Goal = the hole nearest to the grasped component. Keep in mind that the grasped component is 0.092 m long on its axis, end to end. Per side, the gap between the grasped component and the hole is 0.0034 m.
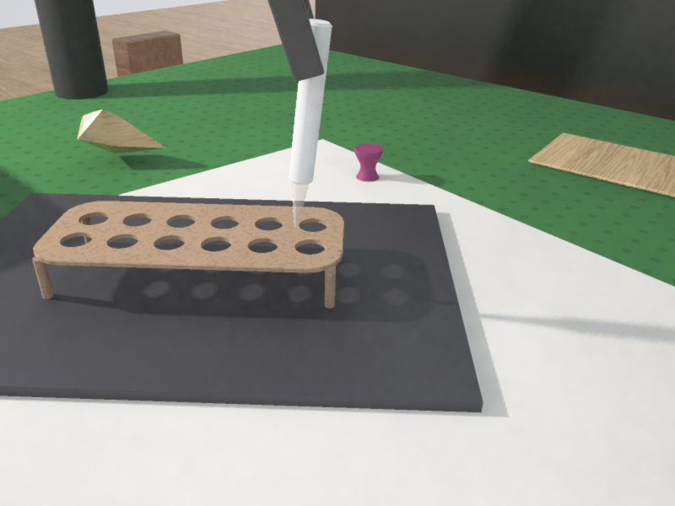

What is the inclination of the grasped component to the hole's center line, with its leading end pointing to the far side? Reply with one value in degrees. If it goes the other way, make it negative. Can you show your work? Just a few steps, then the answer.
If it were straight, the grasped component would be seen about 62° from end-on
It's seen about 63° from end-on
Its top leans 63 - 62 = 1° to the far side, so its leading end points to the near side
=> -1
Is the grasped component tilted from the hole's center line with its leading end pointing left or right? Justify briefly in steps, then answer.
Leading end at [295, 226]
50 mm back along its center line: [307, 123]
If it were straight, that would be at [293, 122]
The difference has a component of 13.5 px right
At about 2.34 px/mm, that's 13.5 / 2.34 = 5.8 mm
Its top leans asin(5.8 / 50) = 7° that way, so its leading end points left
=> Left
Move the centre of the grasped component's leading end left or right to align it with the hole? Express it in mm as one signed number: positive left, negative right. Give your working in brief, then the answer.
Leading end at [295, 226], hole at [310, 246]
Gap along the axis ≈ 10.7 mm
Pushed straight in, it lands at [296, 246]
Its miss has a component of 14.2 px left
Scale that way ≈ 2.1 px/mm
Offset = 14.2 / 2.1 = 6.8 mm
=> -6.8
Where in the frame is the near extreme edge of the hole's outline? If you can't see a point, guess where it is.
[310, 254]
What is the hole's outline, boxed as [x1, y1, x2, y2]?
[294, 239, 325, 254]
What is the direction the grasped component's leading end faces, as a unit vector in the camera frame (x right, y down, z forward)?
[-0.13, 0.86, 0.50]
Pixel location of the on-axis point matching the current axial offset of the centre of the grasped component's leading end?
[310, 226]
